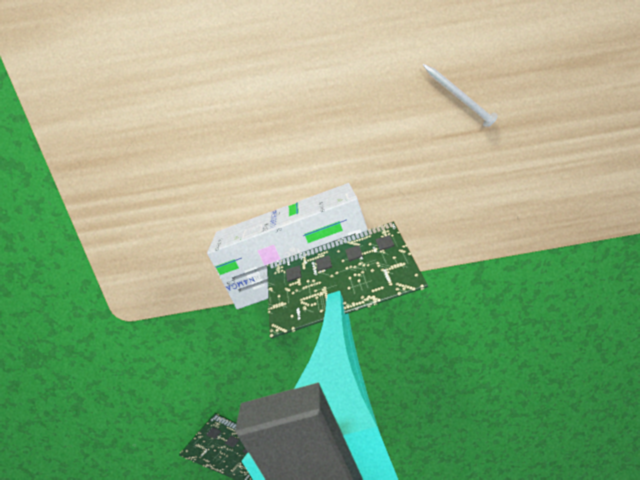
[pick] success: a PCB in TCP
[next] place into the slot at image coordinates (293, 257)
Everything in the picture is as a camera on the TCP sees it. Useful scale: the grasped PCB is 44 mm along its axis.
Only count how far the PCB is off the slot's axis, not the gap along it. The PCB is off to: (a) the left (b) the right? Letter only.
b
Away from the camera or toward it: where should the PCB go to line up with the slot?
Away from it
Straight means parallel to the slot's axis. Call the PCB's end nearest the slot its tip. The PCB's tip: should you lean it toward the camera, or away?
away
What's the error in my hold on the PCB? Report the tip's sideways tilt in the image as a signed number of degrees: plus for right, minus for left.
-2°
